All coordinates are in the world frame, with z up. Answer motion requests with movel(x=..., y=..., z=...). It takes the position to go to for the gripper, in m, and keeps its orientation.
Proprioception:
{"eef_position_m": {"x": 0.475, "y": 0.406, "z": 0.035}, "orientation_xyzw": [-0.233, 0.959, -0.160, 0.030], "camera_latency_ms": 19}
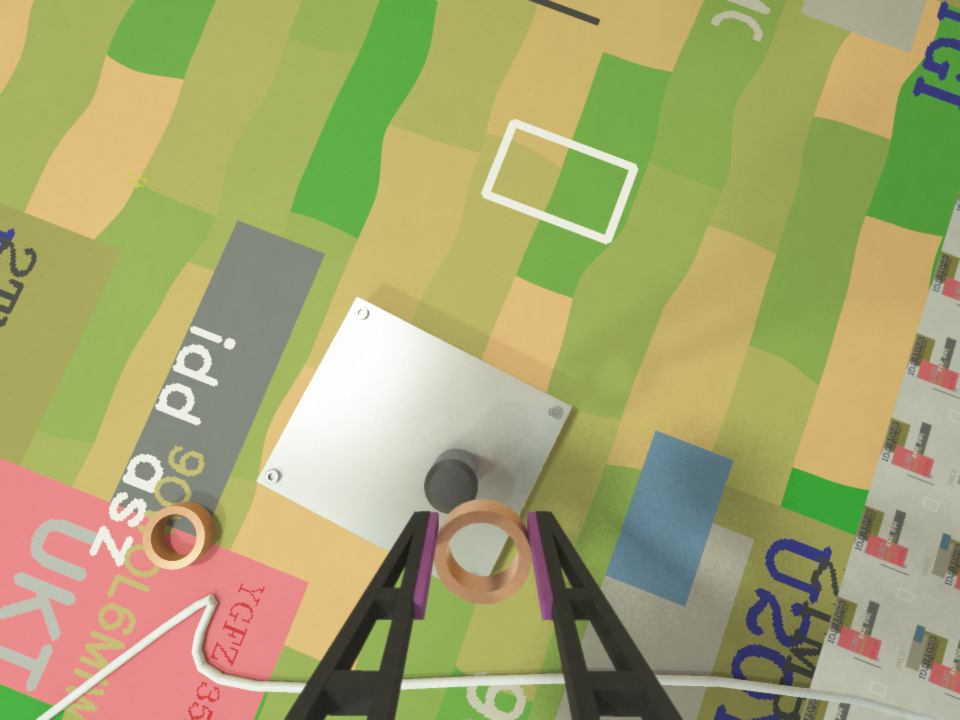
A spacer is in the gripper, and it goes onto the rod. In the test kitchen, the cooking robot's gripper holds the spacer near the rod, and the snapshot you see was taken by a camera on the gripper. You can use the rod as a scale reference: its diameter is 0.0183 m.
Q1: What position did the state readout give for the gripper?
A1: {"x": 0.475, "y": 0.406, "z": 0.035}
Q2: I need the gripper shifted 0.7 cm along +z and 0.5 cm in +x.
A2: movel(x=0.480, y=0.406, z=0.042)
